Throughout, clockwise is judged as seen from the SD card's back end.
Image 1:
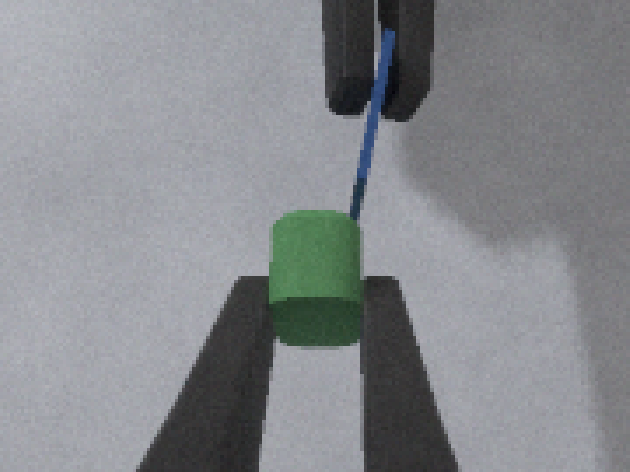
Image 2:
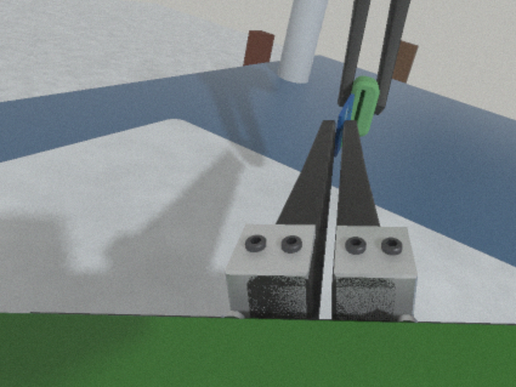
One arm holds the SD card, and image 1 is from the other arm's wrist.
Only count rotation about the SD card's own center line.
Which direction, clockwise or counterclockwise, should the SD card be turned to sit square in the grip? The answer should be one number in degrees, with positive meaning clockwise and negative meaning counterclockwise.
-7.9
